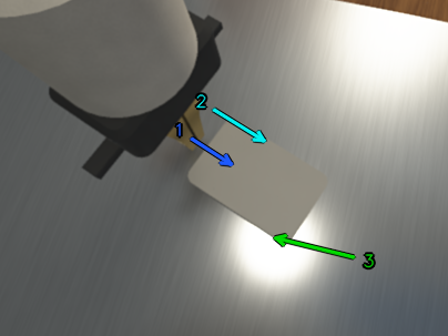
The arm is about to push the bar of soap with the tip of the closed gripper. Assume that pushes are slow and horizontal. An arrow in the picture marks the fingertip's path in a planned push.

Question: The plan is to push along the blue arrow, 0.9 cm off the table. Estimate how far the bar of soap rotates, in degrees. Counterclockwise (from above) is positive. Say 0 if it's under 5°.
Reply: 0
